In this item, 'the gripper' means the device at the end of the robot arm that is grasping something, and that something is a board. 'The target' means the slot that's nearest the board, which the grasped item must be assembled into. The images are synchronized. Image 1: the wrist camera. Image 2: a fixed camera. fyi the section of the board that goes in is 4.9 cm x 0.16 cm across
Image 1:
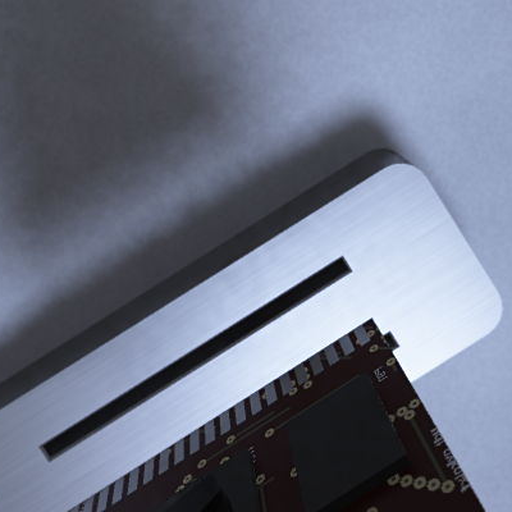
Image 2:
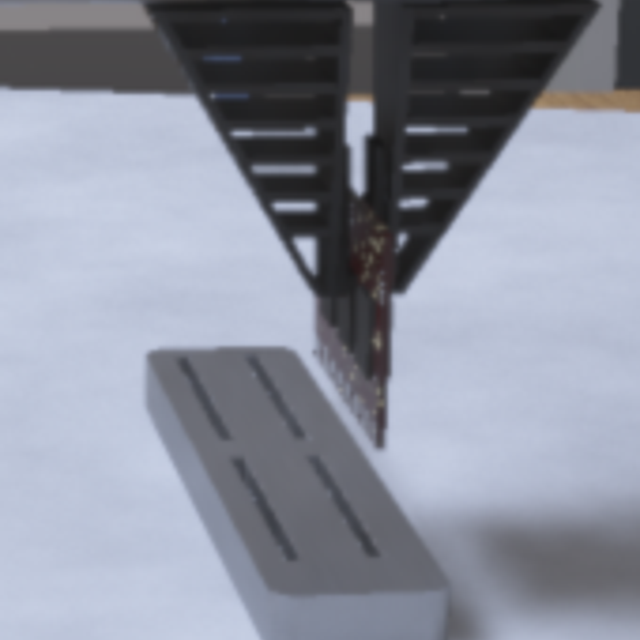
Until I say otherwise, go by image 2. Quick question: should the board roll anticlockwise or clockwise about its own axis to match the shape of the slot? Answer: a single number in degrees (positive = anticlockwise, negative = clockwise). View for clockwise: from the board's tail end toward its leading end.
0.0
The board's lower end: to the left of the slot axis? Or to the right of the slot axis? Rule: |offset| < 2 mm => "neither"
neither
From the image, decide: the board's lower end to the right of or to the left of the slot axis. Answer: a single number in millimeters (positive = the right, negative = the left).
0
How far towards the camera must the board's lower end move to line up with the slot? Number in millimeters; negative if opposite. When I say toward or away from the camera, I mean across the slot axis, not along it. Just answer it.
0
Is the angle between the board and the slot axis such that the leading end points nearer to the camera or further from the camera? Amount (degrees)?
further, 0.6°
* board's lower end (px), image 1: (194, 437)
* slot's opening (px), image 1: (195, 358)
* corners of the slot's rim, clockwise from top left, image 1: (42, 446), (341, 258), (349, 271), (50, 459)
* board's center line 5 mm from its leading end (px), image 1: (194, 467)
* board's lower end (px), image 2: (348, 400)
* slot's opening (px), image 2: (343, 504)
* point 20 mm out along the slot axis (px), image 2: (347, 383)
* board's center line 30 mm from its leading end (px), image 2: (354, 216)
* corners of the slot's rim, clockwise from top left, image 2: (307, 456), (320, 455), (383, 556), (369, 556)
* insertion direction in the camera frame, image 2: [0.00, 0.96, 0.28]
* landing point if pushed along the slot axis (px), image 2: (344, 503)
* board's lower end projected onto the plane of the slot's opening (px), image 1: (194, 358)
